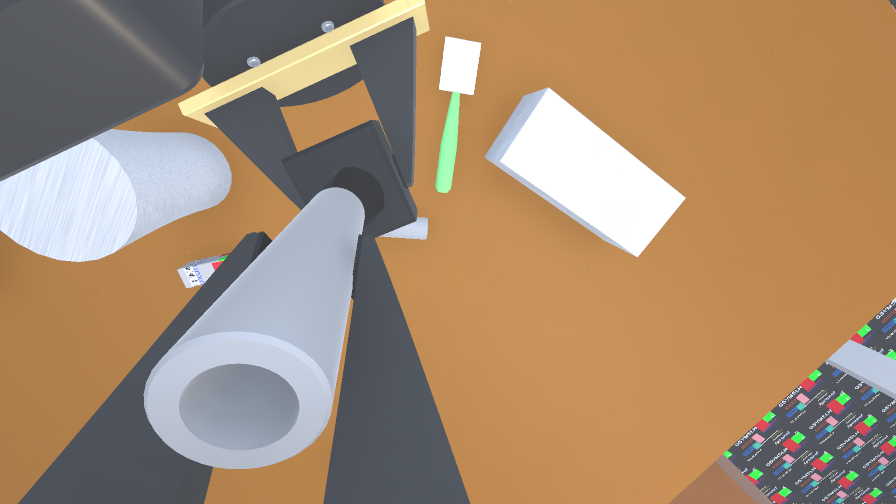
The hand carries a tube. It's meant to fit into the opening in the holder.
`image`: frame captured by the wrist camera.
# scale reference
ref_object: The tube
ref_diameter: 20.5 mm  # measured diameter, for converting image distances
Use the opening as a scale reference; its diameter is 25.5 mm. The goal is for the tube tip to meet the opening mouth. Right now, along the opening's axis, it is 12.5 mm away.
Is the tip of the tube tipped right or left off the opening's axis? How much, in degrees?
Left, 7 degrees
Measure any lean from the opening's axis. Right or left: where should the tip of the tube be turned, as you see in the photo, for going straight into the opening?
right
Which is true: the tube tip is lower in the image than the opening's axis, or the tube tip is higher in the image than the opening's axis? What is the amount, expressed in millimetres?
Lower, 3 mm
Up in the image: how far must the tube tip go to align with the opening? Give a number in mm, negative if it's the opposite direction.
3
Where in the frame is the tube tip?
(337, 214)
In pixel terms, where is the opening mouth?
(353, 198)
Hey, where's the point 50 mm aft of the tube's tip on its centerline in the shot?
(313, 263)
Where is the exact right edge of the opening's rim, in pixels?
(384, 198)
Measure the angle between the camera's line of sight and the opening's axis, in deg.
17 degrees
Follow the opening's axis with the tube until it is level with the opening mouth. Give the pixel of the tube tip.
(344, 206)
